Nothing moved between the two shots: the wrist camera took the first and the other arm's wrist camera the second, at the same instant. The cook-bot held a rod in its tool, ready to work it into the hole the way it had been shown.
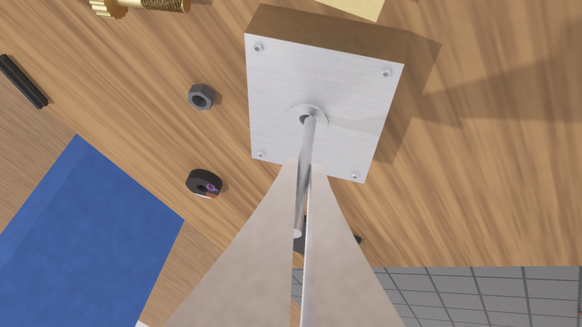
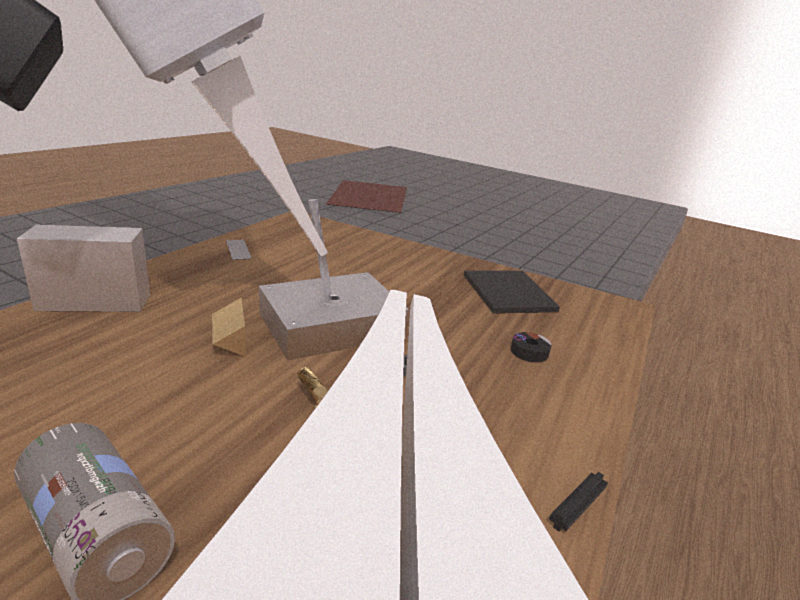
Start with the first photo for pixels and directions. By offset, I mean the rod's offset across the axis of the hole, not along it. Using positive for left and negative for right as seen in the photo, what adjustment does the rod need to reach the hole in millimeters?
+1.2 mm
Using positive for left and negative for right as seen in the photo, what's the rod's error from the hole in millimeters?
-1.2 mm
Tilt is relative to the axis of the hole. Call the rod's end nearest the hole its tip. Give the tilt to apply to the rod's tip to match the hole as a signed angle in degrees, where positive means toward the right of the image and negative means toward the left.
+5°
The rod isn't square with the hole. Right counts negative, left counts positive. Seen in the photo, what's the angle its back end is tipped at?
-5°
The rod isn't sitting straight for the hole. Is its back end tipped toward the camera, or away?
Toward
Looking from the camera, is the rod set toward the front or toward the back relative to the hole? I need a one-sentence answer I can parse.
It is set toward the front.
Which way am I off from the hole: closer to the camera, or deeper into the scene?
Closer to the camera.
